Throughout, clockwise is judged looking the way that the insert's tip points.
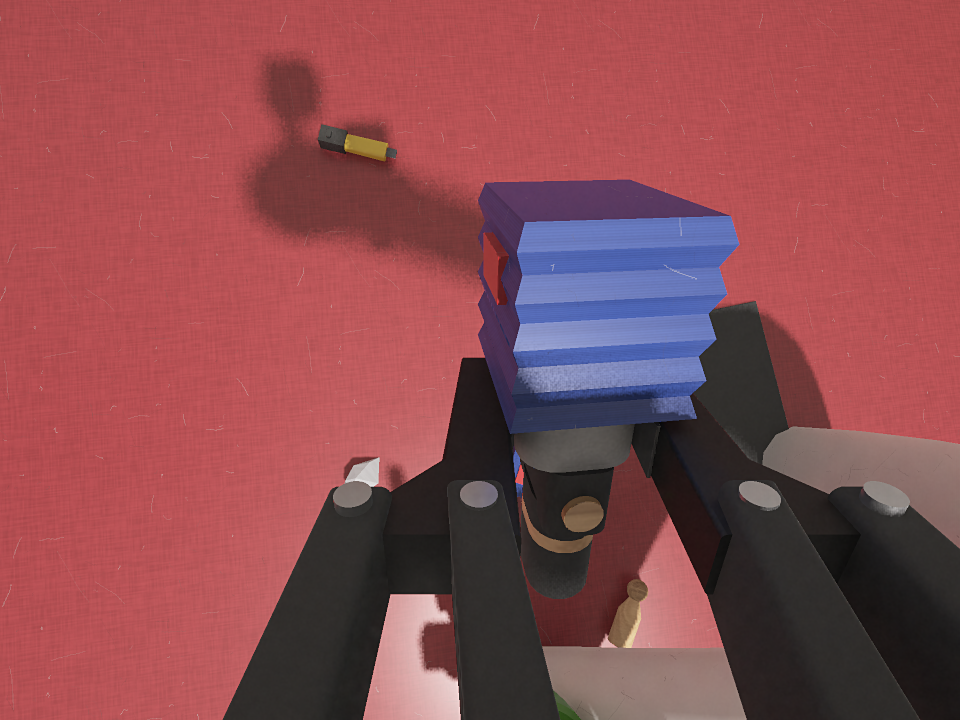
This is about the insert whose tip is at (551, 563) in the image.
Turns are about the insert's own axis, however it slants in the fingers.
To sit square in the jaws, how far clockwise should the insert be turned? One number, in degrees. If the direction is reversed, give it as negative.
+8

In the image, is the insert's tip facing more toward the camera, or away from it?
away
